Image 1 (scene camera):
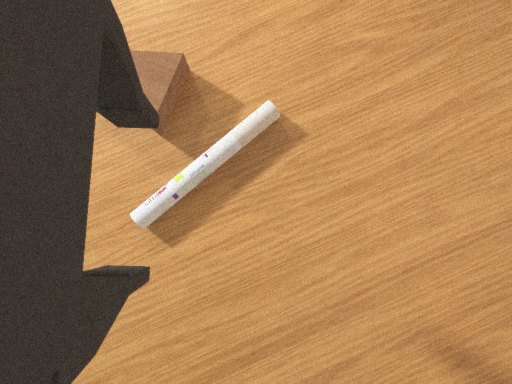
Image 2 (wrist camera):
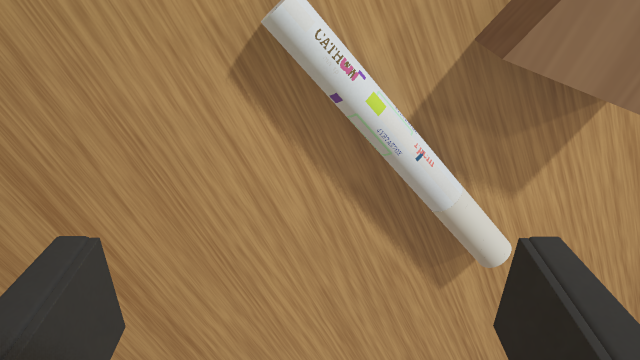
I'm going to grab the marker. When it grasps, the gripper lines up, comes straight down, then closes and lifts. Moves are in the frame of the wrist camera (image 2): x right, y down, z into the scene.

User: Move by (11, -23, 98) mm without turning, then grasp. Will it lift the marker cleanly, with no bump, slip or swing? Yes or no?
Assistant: No

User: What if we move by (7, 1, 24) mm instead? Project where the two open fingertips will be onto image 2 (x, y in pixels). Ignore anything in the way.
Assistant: (194, 263) and (490, 263)

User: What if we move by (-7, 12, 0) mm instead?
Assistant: (71, 353) and (461, 351)

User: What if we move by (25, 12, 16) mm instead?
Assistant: (270, 323) and (592, 322)
